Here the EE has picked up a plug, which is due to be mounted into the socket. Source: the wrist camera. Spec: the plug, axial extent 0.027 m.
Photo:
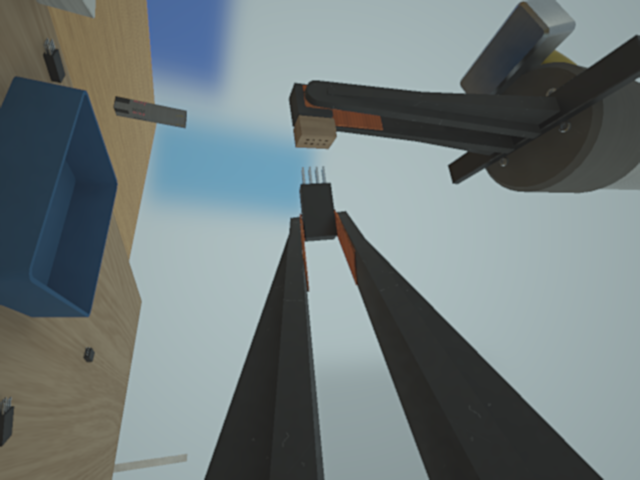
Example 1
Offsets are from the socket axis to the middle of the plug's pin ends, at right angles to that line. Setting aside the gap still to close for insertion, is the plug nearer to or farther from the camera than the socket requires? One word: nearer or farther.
nearer
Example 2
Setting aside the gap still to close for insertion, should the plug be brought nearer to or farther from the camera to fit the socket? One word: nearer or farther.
farther
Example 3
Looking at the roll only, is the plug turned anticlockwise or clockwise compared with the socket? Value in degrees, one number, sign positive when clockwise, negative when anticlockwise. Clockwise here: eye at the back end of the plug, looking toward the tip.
-11.5
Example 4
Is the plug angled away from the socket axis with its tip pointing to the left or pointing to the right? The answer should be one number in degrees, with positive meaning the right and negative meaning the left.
1.9
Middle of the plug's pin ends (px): (312, 168)
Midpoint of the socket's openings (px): (316, 142)
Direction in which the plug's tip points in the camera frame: [-0.11, -0.96, 0.24]
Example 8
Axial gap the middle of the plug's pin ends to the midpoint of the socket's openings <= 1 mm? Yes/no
No
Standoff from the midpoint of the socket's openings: 11.3 mm
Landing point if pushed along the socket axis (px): (308, 141)
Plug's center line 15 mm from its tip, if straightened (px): (318, 206)
